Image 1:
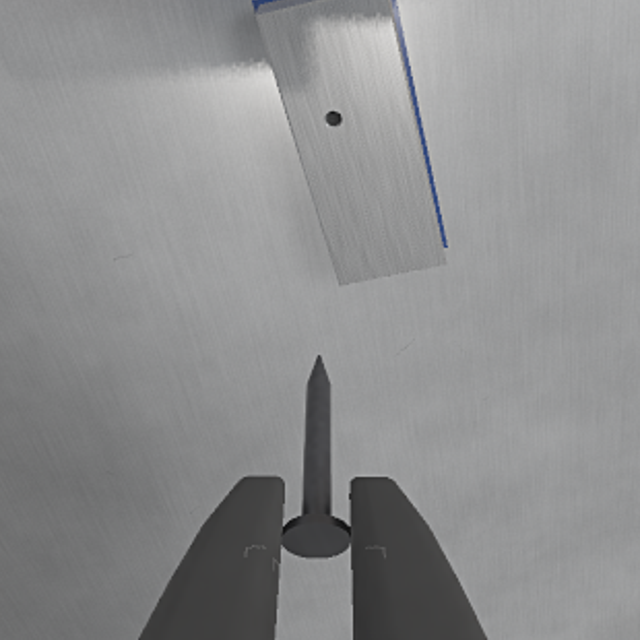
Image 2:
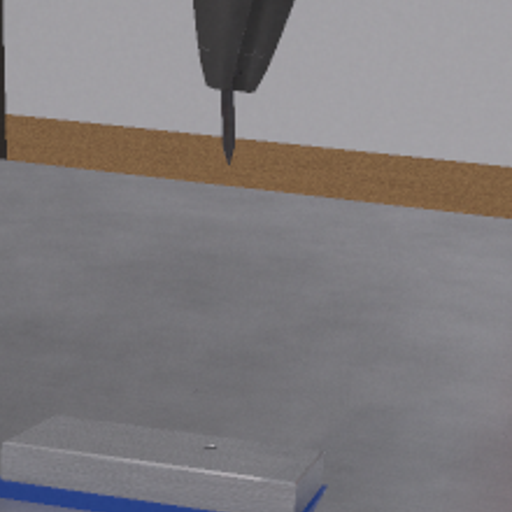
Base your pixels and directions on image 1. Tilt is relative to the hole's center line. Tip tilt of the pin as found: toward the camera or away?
As found, the tip is tilted 5° toward the camera.

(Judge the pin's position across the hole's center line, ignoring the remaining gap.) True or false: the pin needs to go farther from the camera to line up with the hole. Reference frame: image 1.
False

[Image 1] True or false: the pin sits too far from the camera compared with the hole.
True

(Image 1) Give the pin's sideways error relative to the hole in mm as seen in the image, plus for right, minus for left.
-2.3 mm

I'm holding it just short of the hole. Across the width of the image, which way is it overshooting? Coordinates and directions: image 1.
To the left.

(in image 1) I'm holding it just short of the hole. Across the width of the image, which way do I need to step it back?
To the right.
